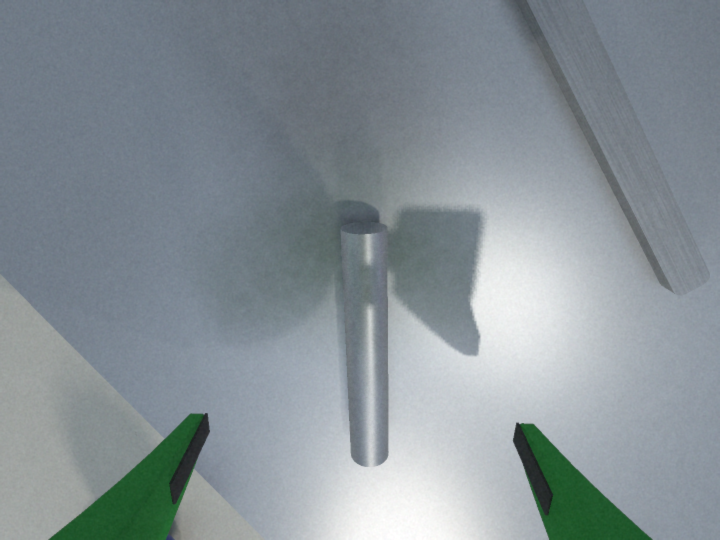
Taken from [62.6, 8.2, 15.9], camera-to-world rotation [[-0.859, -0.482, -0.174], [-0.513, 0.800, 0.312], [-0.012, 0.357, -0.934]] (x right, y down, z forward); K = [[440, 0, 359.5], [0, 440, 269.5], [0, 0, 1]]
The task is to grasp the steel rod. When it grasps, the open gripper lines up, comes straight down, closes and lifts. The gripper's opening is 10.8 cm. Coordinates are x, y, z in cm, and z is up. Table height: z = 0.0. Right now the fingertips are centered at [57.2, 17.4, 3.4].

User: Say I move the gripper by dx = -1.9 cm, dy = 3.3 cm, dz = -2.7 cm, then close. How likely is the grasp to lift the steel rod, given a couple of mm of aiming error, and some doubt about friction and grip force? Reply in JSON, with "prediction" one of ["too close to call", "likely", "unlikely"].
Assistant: {"prediction": "too close to call"}
